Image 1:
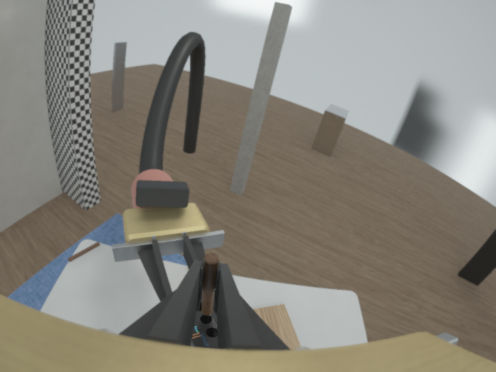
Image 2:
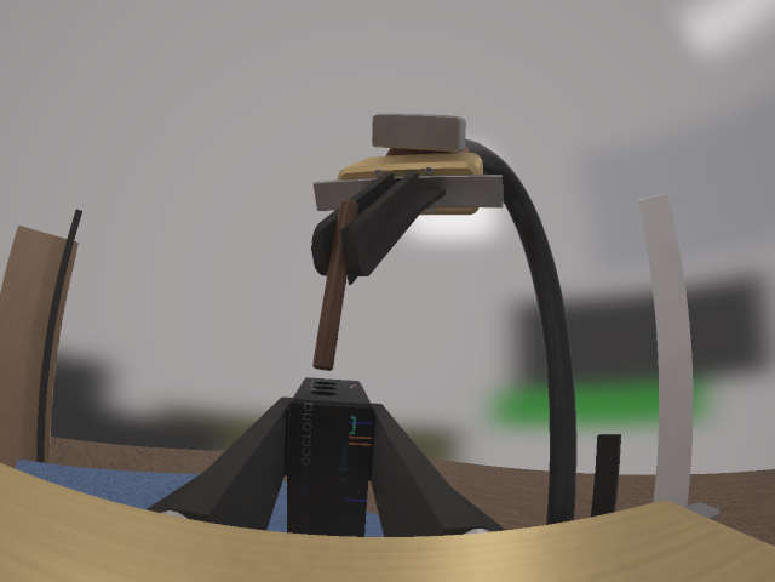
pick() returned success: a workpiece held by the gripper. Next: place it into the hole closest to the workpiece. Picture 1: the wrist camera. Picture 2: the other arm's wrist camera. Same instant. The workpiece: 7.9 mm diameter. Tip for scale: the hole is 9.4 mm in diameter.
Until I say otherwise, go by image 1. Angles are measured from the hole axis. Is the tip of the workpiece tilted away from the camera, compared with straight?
Yes

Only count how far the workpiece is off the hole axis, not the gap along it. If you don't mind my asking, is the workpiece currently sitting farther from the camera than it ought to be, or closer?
farther

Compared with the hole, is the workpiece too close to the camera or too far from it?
Too far
